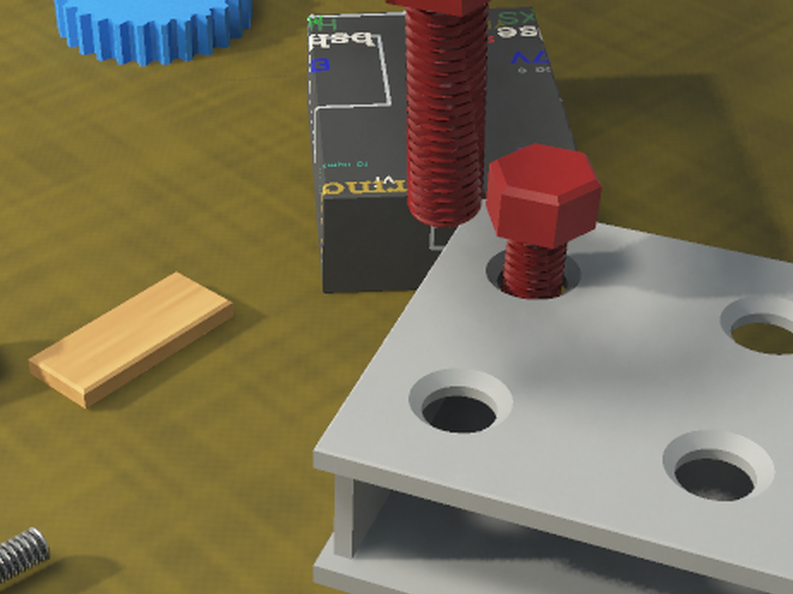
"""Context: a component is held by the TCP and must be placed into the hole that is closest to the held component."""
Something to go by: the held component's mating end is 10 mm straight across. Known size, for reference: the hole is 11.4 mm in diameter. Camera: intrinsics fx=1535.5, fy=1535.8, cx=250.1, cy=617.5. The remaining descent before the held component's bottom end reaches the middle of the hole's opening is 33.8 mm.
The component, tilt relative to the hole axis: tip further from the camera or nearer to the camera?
Further

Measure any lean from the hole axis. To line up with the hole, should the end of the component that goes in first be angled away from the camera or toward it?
toward

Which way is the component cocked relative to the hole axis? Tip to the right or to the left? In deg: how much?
3° right

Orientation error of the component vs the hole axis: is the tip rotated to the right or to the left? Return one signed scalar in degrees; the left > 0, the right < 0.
-3

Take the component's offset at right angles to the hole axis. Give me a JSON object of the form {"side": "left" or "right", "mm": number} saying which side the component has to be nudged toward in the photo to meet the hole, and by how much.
{"side": "right", "mm": 4.3}

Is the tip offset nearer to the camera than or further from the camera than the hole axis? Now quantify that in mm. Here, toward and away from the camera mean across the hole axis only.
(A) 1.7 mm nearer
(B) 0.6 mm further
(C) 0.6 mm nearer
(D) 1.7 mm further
A

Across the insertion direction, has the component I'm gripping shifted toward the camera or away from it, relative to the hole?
It has shifted toward the camera.
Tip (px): [445, 204]
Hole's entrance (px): [460, 399]
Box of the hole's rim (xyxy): [422, 376, 499, 424]
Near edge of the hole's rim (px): [458, 424]
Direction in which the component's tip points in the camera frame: [0.10, 0.57, 0.82]
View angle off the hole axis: 52°
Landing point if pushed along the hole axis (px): [431, 405]
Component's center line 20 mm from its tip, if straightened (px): [455, 60]
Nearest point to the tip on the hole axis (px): [477, 198]
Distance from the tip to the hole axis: 4.6 mm
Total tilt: 10°
